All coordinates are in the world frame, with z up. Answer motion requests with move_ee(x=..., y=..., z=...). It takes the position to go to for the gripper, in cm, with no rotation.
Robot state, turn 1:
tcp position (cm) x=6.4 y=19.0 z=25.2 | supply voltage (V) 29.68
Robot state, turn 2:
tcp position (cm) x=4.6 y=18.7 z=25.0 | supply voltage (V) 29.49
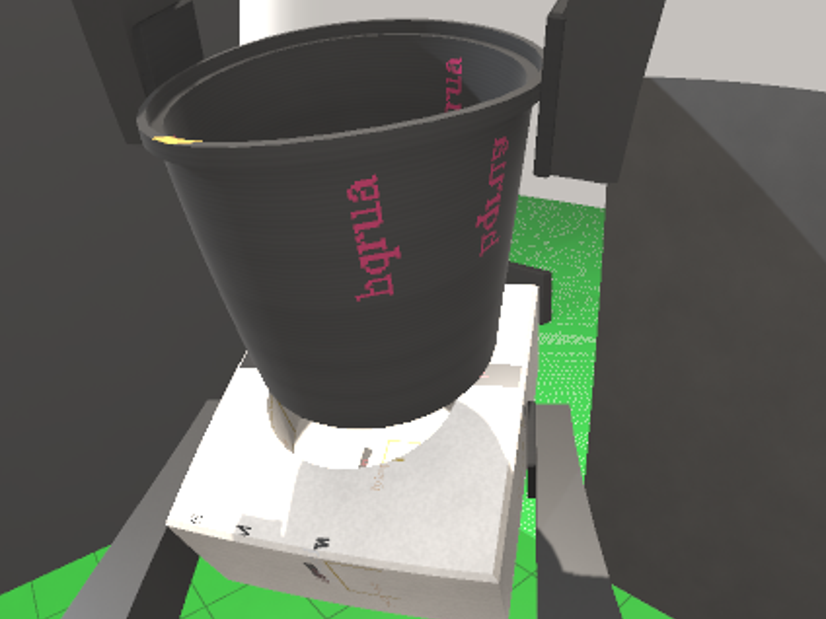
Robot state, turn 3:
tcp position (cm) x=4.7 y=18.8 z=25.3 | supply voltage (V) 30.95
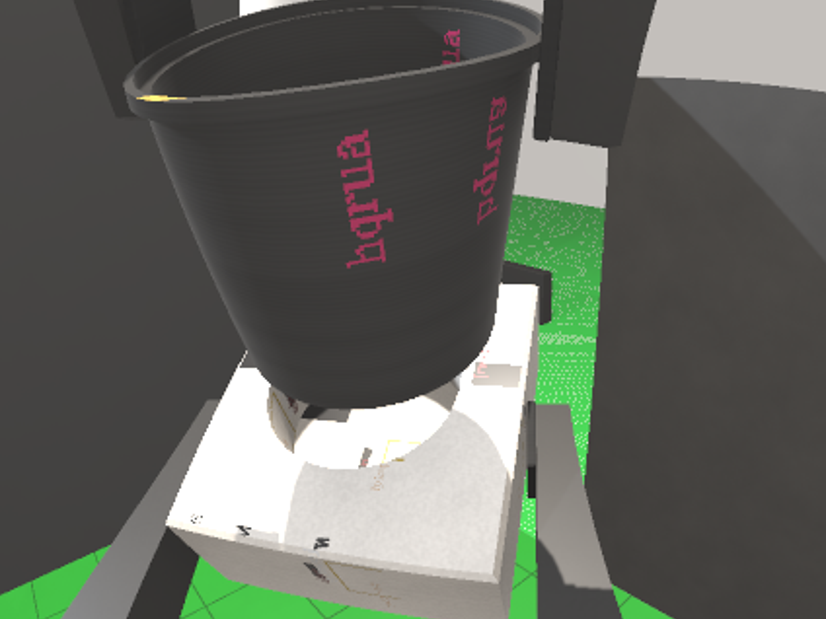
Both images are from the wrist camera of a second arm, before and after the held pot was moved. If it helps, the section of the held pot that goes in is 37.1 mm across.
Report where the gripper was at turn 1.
x=6.4 y=19.0 z=25.2

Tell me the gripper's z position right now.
25.3 cm

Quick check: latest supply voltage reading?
30.95 V
